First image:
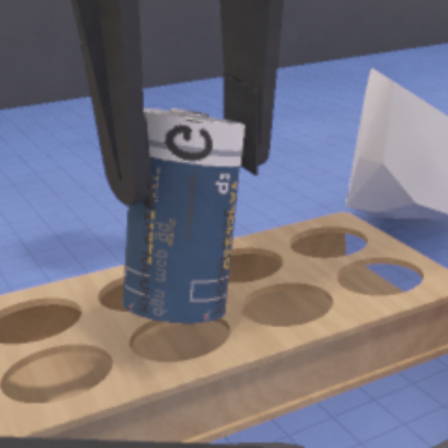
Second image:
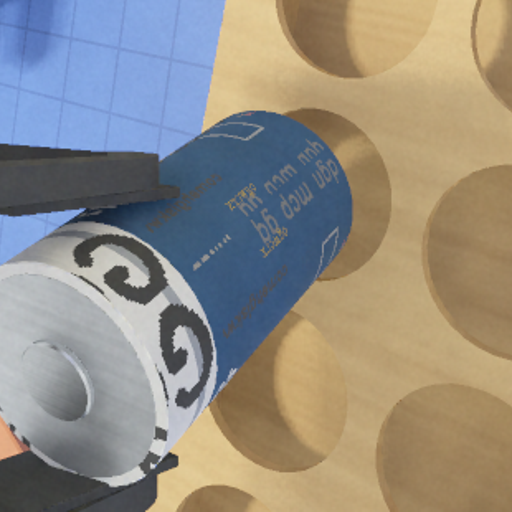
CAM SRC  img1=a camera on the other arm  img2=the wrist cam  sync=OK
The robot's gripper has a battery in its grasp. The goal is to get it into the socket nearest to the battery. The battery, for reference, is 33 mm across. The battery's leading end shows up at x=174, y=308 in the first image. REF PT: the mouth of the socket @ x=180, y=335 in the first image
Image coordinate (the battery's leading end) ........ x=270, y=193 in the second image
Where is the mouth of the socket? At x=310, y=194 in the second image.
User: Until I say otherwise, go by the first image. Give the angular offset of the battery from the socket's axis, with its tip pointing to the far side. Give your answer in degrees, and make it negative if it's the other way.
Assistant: -10

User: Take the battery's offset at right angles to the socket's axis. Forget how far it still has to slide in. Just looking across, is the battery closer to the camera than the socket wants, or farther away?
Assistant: closer

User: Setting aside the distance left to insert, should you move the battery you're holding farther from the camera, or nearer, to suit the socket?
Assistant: Farther

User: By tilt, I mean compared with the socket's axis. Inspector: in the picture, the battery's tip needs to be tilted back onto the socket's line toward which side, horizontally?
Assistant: Right
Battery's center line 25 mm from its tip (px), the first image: x=180, y=233
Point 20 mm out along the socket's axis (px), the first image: x=171, y=282
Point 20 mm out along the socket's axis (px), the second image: x=257, y=207
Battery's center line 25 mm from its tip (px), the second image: x=202, y=253
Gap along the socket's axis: 12 mm
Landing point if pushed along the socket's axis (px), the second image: x=300, y=186
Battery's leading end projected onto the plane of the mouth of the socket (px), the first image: x=180, y=339
